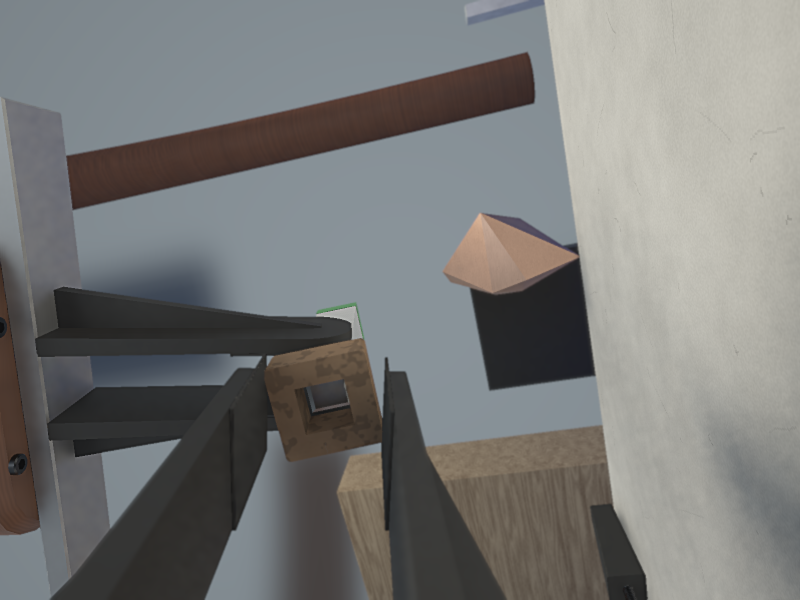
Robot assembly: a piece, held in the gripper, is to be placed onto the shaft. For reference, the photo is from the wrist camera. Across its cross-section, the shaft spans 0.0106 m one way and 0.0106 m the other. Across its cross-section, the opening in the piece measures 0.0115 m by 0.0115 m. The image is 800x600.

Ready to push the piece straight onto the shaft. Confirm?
Yes. It's lined up and straight, so slide it straight on.

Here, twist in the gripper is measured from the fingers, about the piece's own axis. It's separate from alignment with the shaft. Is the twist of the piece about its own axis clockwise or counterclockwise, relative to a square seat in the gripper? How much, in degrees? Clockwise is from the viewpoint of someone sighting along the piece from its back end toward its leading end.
Counterclockwise, 14°
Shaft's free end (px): (328,390)
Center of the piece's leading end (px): (328,390)
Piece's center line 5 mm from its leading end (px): (326,398)
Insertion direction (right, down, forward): [-0.06, -0.21, 0.98]

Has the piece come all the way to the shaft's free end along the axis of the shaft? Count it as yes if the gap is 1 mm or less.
Yes
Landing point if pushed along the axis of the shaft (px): (328,390)
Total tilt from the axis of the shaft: 0°
